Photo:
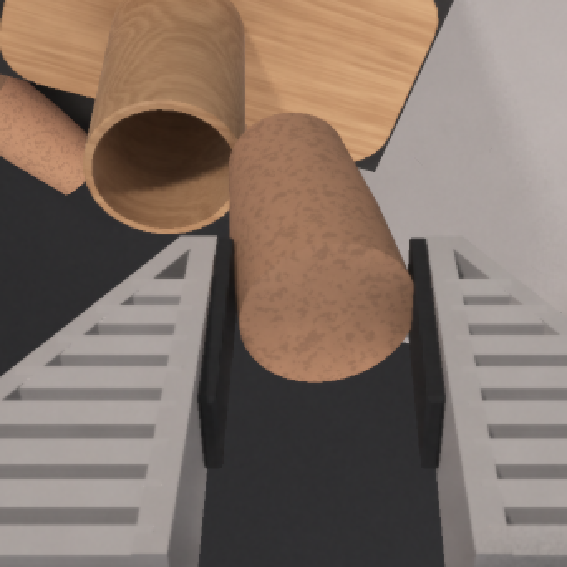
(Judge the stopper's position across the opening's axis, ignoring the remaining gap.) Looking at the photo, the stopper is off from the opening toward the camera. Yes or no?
Yes
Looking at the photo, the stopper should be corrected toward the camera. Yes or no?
No
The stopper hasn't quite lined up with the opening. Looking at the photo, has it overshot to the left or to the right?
It has overshot to the right.
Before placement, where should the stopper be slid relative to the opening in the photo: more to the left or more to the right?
It should be slid more to the left.
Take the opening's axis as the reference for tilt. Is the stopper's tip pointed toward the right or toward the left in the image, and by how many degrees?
Toward the left, 6°
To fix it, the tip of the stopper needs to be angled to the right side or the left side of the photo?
It needs to be angled to the right side.
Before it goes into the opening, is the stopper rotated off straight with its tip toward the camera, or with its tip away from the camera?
It's rotated with its tip away from the camera.
